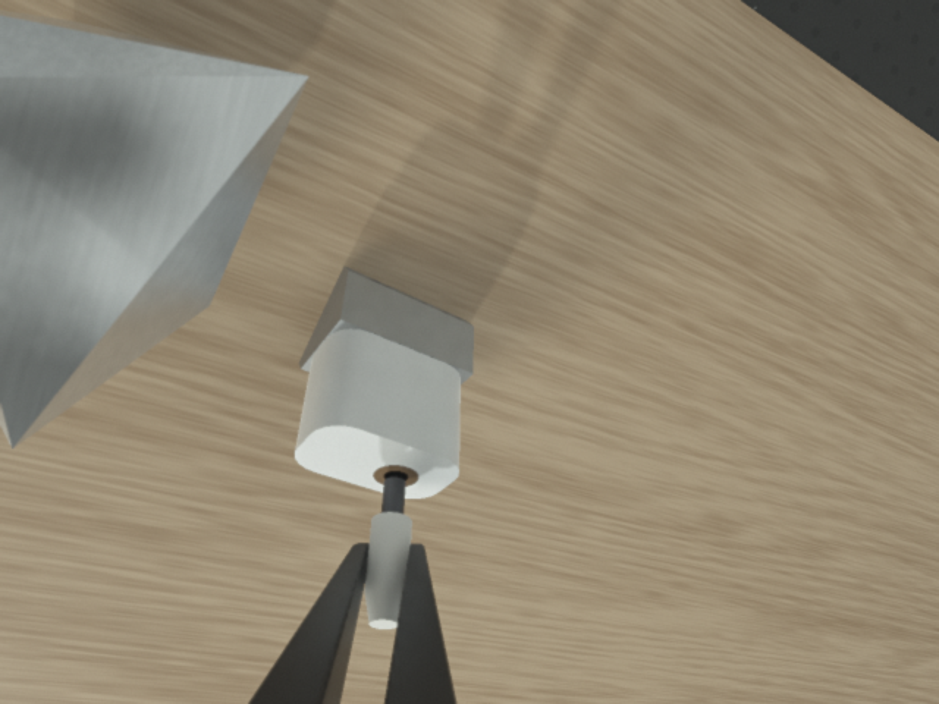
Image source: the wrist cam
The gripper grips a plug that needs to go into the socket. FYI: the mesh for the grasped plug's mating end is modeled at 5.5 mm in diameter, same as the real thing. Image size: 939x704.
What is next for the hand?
It's lined up and straight, so push it straight in.

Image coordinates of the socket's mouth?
(396, 476)

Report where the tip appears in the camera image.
(395, 479)

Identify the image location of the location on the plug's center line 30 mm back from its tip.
(385, 601)

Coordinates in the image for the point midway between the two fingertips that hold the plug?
(389, 552)

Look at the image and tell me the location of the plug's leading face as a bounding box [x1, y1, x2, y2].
[387, 476, 402, 483]

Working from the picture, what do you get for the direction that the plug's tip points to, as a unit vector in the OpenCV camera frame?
[0.00, -0.78, 0.63]

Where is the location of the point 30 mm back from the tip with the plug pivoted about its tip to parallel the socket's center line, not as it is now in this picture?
(385, 601)

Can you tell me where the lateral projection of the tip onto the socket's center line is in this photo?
(395, 480)

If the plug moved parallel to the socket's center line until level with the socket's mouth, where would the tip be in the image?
(395, 476)
